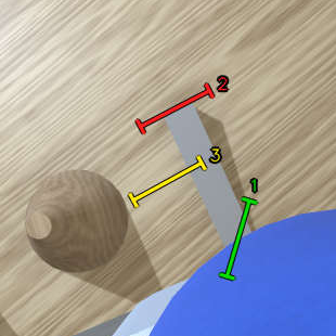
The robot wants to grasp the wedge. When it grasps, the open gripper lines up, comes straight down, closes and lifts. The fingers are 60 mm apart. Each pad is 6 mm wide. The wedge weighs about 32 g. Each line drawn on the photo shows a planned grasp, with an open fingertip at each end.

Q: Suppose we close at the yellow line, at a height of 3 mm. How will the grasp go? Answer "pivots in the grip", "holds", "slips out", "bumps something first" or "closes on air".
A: bumps something first
